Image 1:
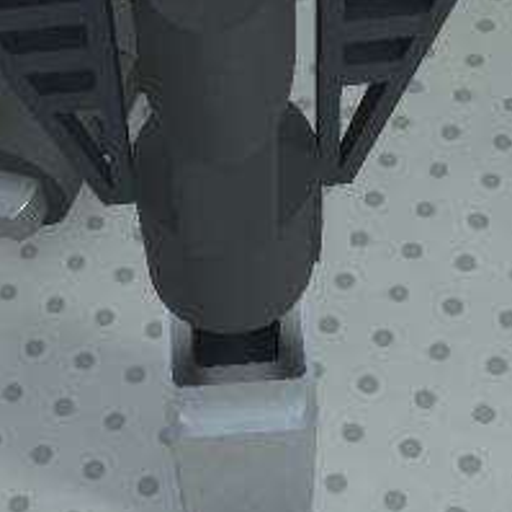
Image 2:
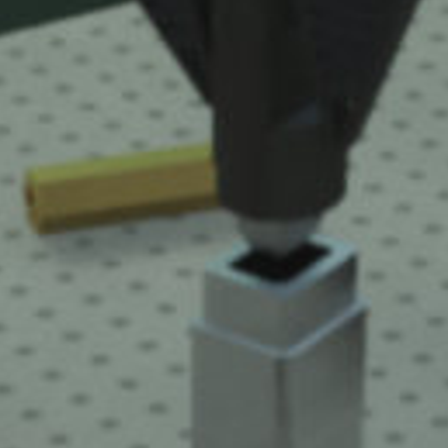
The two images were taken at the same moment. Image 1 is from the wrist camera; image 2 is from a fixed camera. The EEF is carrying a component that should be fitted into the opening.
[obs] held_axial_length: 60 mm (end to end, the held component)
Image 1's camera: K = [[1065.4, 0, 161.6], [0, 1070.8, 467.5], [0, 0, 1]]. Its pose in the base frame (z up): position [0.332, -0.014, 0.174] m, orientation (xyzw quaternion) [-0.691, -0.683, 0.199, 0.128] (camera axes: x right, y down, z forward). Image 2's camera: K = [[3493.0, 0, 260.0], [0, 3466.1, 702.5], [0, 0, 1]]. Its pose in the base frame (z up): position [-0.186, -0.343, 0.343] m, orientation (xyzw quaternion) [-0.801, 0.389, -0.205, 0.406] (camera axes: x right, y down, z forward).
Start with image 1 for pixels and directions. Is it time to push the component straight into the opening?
Yes. It's lined up and straight, so push it straight in.
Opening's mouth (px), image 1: (234, 313)
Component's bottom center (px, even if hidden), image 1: (233, 298)
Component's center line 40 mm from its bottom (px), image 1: (217, 73)
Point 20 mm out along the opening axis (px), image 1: (228, 220)
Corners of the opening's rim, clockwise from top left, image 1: (192, 271), (270, 265), (279, 358), (196, 364)
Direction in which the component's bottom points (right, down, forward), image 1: [0.10, 0.45, 0.89]
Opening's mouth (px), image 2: (280, 258)
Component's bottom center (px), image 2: (281, 240)
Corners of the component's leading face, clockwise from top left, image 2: (247, 245), (281, 223), (314, 234), (280, 257)
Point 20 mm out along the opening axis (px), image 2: (282, 155)
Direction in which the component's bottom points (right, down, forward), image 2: [-0.01, 0.81, 0.59]
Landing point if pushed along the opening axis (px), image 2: (280, 258)
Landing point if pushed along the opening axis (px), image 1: (234, 313)
